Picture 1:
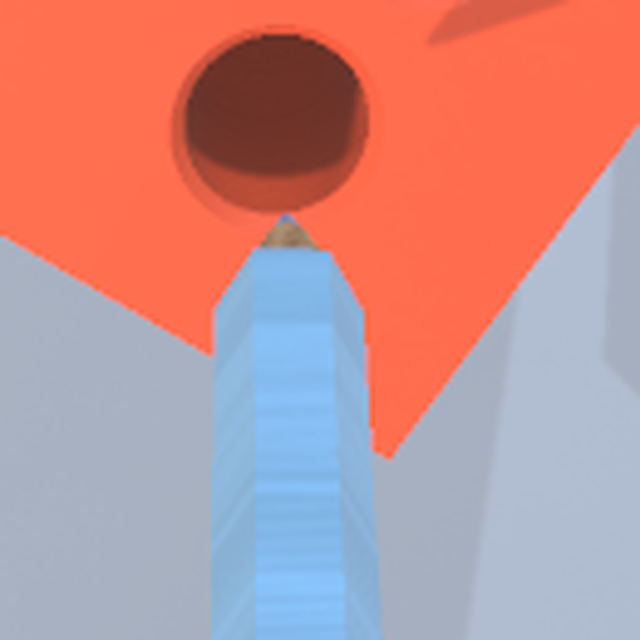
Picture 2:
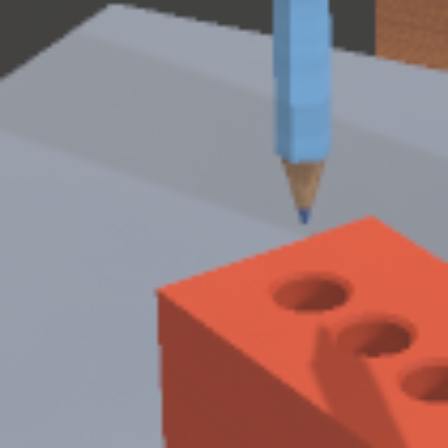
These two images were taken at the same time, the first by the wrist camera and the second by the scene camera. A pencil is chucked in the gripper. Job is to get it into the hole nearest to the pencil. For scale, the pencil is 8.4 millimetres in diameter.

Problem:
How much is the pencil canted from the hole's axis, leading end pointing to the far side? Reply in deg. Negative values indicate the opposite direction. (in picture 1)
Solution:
0
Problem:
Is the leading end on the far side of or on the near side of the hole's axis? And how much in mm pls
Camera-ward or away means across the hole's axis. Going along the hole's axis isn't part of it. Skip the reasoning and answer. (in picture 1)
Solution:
0.8 mm to the far side
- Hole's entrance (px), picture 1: (277, 131)
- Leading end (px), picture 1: (287, 220)
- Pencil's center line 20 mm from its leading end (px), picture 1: (290, 378)
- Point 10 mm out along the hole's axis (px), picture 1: (285, 198)
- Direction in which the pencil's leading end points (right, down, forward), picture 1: [0.03, -0.64, 0.77]
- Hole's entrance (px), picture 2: (310, 291)
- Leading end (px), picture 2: (304, 223)
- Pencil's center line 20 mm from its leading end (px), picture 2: (302, 100)
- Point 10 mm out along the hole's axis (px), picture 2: (309, 232)
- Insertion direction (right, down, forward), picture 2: [0.02, 0.88, 0.47]
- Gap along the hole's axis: 11.4 mm
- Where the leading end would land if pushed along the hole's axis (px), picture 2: (306, 290)
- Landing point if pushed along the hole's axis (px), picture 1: (277, 143)
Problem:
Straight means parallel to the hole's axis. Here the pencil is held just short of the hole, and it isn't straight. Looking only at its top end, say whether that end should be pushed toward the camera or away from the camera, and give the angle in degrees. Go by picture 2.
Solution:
Toward the camera, 2°
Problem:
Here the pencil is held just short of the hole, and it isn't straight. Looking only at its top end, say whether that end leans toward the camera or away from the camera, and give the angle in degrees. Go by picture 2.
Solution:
Away from the camera, 2°
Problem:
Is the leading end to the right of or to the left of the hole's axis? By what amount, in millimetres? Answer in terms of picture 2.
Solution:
0.7 mm left
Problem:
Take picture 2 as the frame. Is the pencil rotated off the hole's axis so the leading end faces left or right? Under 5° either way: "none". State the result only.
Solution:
none
